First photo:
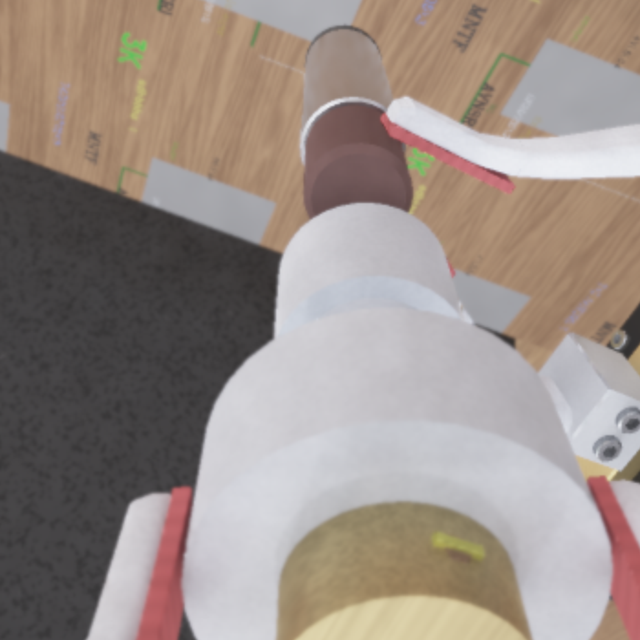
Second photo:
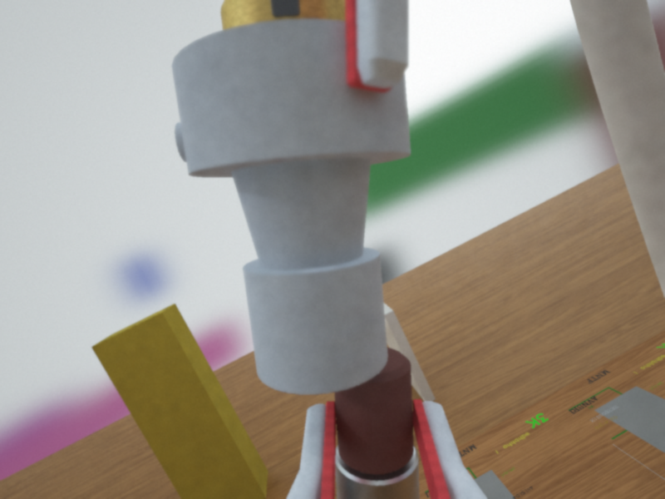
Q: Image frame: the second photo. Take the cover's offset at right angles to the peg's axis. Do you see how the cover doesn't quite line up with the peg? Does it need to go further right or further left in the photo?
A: It needs to go further right.
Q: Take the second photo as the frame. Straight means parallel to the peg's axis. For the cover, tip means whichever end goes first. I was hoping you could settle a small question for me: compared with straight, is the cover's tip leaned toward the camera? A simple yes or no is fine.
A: No
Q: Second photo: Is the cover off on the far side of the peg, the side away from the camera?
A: No
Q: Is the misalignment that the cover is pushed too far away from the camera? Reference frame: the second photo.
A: No
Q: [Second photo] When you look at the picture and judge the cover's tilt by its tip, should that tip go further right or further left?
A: The tip should go further left.
